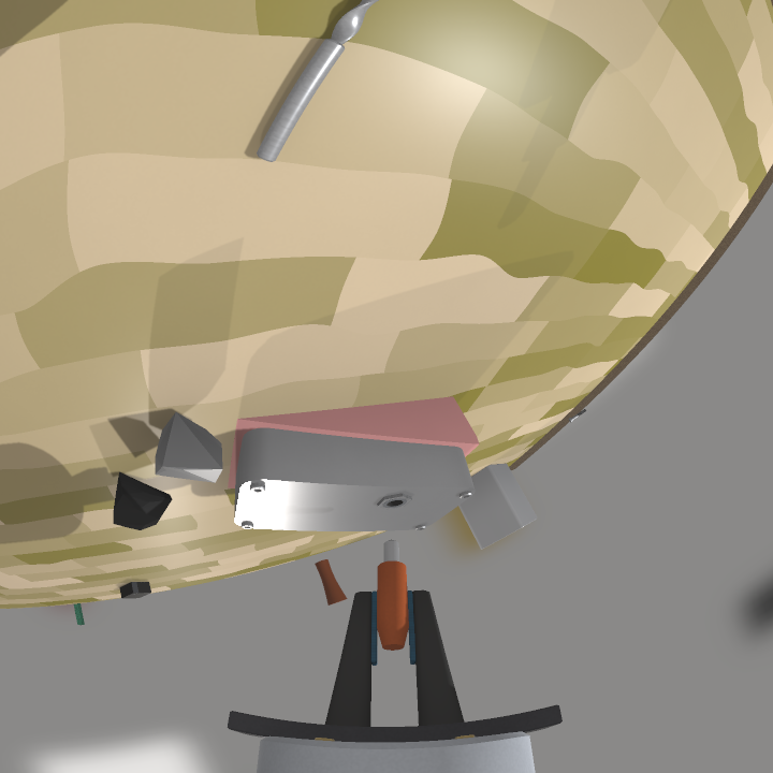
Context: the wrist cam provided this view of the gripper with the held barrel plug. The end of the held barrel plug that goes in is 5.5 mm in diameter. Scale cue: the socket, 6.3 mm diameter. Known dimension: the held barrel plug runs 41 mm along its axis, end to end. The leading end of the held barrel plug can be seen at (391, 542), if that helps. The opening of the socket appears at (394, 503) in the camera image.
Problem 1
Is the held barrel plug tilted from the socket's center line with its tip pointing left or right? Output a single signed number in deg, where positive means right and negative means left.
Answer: 7
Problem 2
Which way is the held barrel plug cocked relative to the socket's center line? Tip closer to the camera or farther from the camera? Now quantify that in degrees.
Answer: Farther, 20°
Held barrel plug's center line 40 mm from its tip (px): (393, 645)
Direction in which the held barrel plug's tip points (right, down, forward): [-0.01, -0.53, 0.85]
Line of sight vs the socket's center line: 70°
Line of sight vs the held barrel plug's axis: 56°
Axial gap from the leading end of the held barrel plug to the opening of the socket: 14.6 mm
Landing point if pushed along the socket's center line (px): (384, 506)
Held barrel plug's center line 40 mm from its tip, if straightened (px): (411, 649)
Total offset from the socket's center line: 4.2 mm
